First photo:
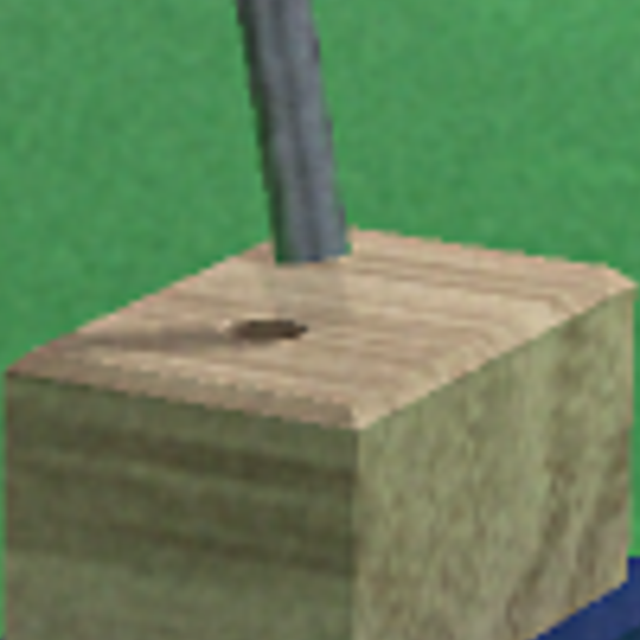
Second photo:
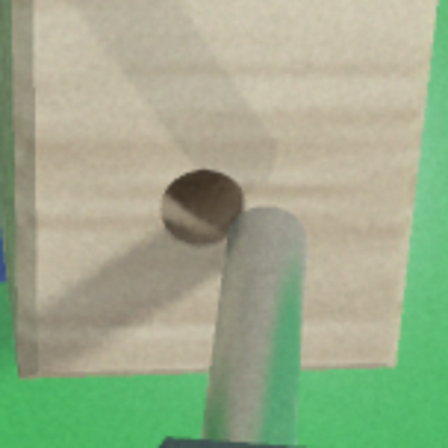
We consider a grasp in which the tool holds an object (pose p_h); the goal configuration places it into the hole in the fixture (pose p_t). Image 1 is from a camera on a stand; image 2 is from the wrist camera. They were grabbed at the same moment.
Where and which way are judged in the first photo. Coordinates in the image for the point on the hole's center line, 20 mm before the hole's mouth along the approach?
(266, 121)

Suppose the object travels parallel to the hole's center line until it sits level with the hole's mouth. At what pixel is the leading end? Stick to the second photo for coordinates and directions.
(254, 202)

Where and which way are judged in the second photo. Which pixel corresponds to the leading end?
(267, 242)

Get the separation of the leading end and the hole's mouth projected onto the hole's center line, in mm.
7.5

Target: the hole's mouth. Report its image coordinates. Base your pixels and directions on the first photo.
(263, 329)

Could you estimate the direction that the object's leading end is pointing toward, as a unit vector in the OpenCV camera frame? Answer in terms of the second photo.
[0.00, -0.59, 0.80]

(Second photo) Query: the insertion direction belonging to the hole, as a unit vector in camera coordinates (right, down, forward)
[-0.20, -0.62, 0.76]

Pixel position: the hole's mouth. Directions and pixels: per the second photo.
(202, 209)

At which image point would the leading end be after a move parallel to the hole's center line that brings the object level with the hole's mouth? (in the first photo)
(312, 335)

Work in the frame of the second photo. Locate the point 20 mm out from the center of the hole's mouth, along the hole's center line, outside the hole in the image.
(233, 323)

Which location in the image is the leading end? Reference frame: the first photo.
(313, 257)

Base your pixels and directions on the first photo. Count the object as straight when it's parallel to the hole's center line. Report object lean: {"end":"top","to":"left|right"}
{"end":"top","to":"left"}

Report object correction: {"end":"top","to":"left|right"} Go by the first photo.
{"end":"top","to":"right"}

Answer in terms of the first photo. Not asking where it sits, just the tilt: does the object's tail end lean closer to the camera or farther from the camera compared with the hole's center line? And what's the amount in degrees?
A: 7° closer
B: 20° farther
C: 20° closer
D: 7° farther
D

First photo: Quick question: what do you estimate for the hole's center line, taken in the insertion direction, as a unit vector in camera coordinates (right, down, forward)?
[-0.03, 0.98, 0.22]

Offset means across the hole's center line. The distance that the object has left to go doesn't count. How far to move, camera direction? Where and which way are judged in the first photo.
1.8 mm away from the camera.

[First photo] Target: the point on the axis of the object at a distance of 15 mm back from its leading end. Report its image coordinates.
(288, 98)

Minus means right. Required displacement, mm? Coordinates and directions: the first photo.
4.5 mm

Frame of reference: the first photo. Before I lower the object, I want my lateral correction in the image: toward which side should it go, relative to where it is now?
The left.

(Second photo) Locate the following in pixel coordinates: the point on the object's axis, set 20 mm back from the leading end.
(256, 356)
